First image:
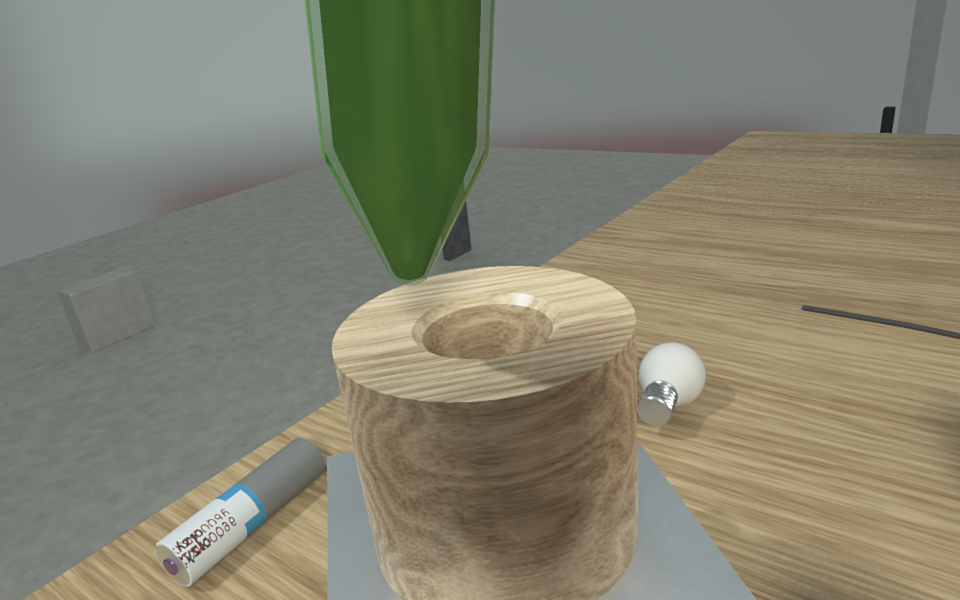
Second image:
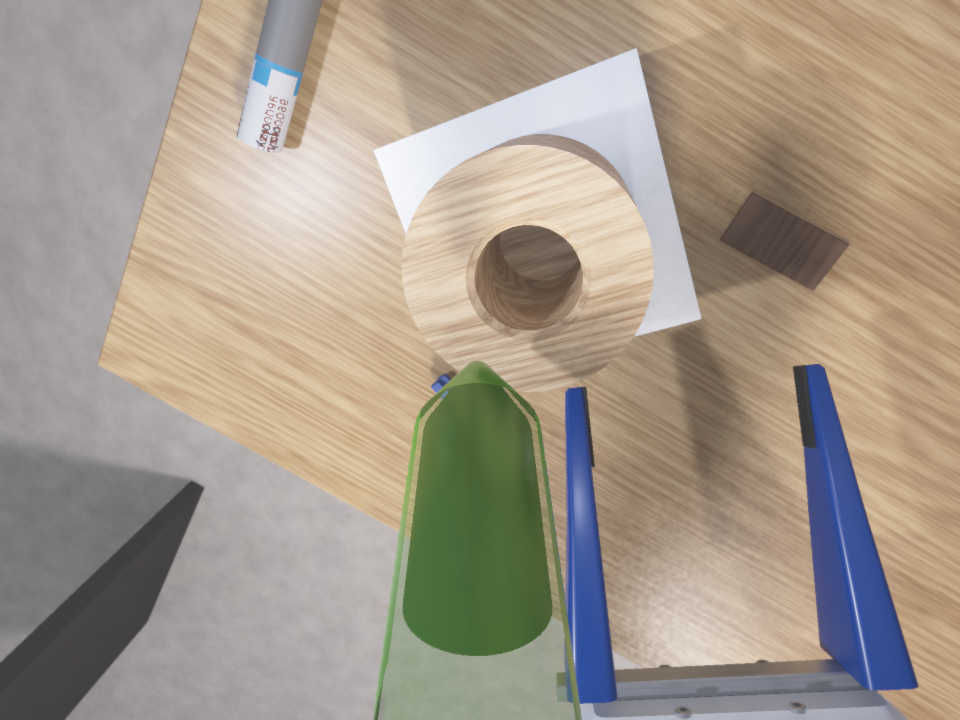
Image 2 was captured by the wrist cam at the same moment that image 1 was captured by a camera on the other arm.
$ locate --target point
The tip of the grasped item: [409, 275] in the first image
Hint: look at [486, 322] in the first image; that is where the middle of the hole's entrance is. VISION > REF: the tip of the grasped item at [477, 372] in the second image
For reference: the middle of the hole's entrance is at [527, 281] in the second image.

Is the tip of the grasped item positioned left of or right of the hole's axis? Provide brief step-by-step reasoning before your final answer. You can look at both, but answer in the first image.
Tip at [409, 275], hole at [486, 322]
Gap along the axis ≈ 18.6 mm
Pushed straight in, it lands at [423, 365]
Its miss has a component of 67.4 px left
Scale that way ≈ 4.97 px/mm
Offset = 67.4 / 4.97 = 13.6 mm
Answer: Left

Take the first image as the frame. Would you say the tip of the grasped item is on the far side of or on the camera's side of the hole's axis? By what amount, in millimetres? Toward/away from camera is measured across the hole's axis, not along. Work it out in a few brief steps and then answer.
The first image: tip at [409, 275], hole at [486, 322]
The second image: tip at [477, 372], hole at [527, 281]
Let g be the gap along the axis, d the offset away from the first image's camera, and s the offset to the right in the first image
s ≈ -13.6 mm
In the first image it looks 10.0 mm out along the axis: 0.9 g + 0.43 d + 0.02 s = 10.0
In the second image it looks 24.2 mm out along the axis: 0.28 g - 0.84 d - 0.47 s = 24.2
Solving: g = 18.6 mm, d = -15.0 mm
Answer: Camera's side, 15.0 mm

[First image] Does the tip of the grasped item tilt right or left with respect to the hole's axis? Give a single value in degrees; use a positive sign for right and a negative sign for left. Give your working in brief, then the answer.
Tip at [409, 275]
30 mm back along its center line: [404, 109]
If it were straight, that would be at [381, 102]
The difference has a component of 22.8 px right
At about 6.37 px/mm, that's 22.8 / 6.37 = 3.6 mm
Its rear end leans asin(3.6 / 30) = 7° that way, so its tip points left
Answer: -7

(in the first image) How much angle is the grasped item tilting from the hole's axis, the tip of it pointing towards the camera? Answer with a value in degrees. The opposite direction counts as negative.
-11

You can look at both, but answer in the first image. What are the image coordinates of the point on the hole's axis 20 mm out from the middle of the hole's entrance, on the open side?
[476, 232]

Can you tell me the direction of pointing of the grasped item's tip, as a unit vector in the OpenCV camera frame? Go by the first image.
[-0.03, 0.82, 0.58]

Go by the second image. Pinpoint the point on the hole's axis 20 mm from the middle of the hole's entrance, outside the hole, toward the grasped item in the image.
[519, 305]

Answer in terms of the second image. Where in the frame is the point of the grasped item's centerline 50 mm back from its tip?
[477, 532]

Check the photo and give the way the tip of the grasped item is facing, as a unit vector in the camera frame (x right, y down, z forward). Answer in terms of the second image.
[0.00, -0.53, 0.85]

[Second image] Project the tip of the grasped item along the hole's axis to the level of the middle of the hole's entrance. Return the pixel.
[488, 344]
